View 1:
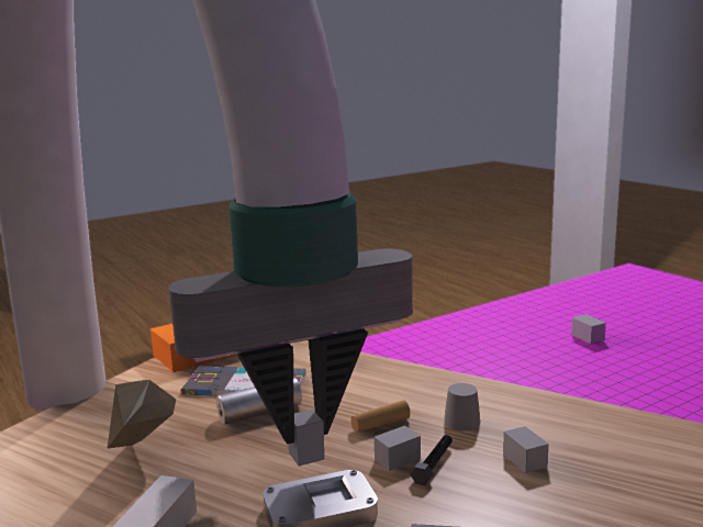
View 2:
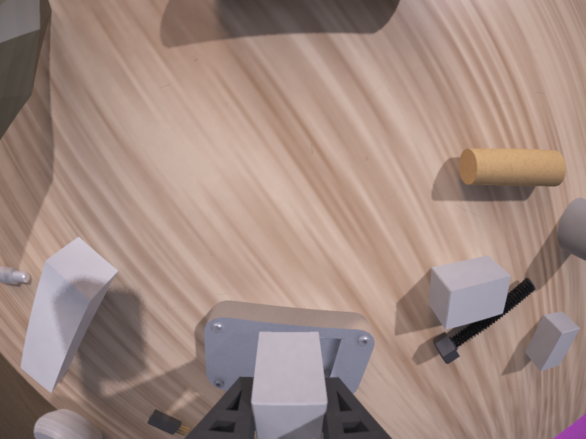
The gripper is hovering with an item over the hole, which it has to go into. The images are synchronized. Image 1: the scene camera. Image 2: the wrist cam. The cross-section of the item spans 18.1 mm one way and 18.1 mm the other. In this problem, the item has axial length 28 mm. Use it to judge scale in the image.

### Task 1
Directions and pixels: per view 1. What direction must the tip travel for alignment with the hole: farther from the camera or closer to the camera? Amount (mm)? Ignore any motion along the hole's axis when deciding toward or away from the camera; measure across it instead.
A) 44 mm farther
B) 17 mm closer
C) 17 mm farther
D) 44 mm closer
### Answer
B

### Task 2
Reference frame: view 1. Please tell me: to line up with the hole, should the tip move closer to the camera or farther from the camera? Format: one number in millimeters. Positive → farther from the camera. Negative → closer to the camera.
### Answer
-17

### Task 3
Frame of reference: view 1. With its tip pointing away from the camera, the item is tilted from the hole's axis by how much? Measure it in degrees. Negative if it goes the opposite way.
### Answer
0

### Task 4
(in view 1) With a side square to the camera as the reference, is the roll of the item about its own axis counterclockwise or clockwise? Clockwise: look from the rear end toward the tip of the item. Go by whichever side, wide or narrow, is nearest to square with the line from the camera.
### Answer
Counterclockwise

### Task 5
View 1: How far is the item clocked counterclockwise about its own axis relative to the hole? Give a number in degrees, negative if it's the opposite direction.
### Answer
7

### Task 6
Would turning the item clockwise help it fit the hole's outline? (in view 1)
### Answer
Yes.
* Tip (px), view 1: x=306, y=456
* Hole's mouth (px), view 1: x=329, y=490
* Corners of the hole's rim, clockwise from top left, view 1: x=306, y=484, x=342, y=477, x=353, y=496, x=316, y=504
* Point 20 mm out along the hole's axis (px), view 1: x=328, y=462
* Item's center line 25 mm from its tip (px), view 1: x=305, y=422
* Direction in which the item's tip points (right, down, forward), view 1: [0.03, 0.96, 0.27]
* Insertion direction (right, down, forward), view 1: [0.03, 0.96, 0.28]
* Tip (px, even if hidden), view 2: x=288, y=351
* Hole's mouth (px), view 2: x=306, y=361
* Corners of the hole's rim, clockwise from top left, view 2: x=279, y=337, x=342, y=342, x=329, y=381, x=273, y=378
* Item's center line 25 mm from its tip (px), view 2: x=289, y=414
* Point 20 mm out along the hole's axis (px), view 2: x=308, y=400
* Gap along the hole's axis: 15 mm
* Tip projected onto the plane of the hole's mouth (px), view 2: x=289, y=323
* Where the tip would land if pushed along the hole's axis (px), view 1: x=307, y=477

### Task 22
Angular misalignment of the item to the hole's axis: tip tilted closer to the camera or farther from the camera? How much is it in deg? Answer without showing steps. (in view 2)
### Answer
0 degrees

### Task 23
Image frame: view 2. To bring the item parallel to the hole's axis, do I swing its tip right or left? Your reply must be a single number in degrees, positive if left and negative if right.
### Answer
-1

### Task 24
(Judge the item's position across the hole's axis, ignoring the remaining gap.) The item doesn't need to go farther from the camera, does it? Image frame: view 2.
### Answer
Yes, it does.
